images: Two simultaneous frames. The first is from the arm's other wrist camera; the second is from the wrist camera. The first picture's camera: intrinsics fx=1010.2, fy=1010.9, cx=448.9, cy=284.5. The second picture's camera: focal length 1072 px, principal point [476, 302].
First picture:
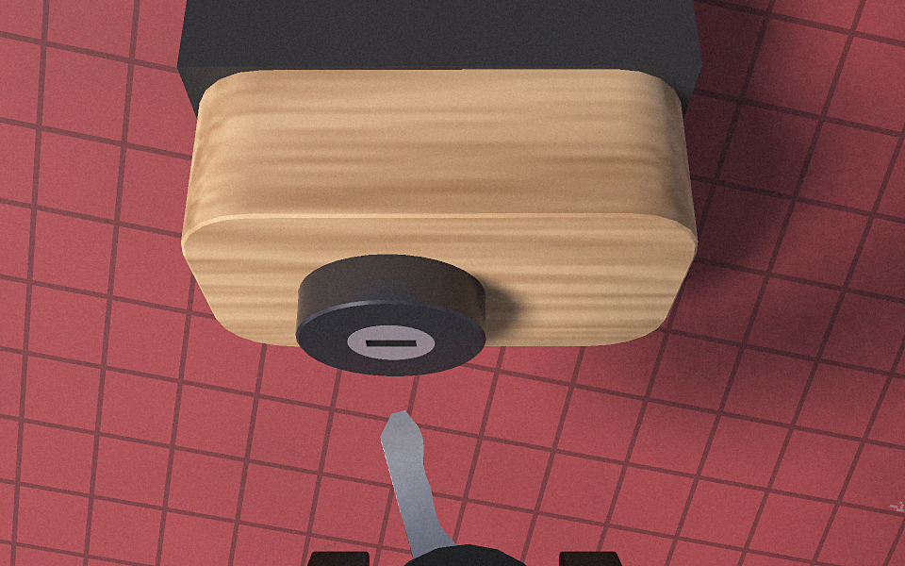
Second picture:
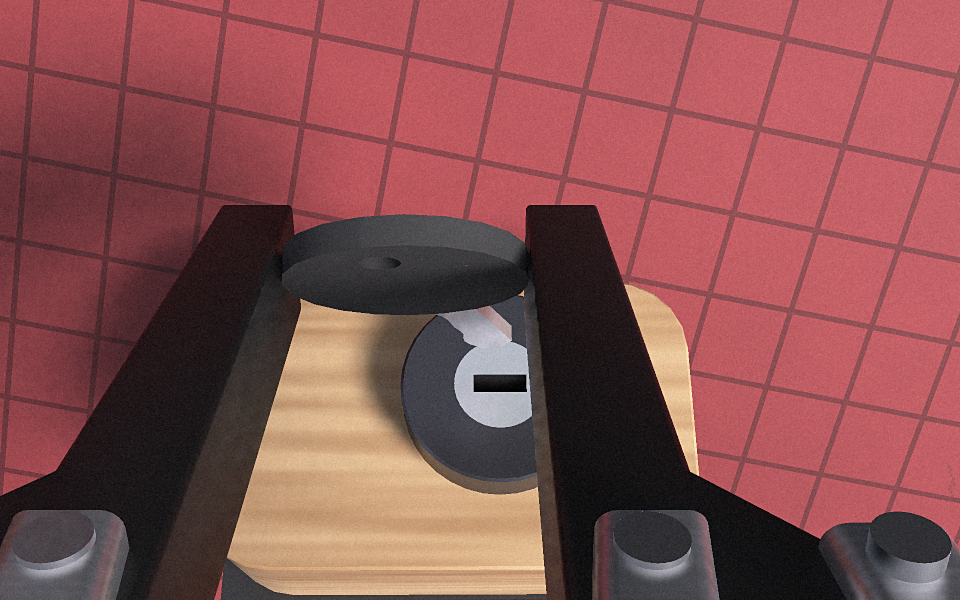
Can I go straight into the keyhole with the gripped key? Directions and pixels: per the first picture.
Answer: Not yet. Tilt the gripped key's rear end 15° to the left and 9° away from the viewer, pivoting on its tip. Move the gripped key 1.4 mm to the left and 2.3 mm toward the viewer. Then push it straight in.
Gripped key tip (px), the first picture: [398, 415]
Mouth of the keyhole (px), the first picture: [391, 343]
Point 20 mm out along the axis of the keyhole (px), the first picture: [387, 477]
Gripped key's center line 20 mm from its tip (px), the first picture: [436, 545]
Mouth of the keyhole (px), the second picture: [500, 383]
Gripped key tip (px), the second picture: [492, 340]
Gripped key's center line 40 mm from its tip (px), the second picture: [383, 251]
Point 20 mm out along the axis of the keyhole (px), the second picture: [503, 329]
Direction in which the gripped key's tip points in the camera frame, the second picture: [0.27, 0.25, 0.93]
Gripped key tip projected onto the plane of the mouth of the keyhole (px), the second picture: [491, 367]
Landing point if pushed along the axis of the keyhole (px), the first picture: [400, 349]
